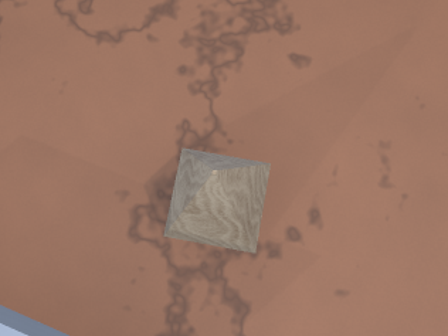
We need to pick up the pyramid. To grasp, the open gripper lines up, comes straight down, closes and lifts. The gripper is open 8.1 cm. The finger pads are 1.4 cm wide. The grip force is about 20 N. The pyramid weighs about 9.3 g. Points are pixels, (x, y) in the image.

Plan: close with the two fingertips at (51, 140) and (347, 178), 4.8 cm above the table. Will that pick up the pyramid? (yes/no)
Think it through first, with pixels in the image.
Way in: clear.
Between the pads: nothing. They close 0.6 cm short of it.
Answer: no
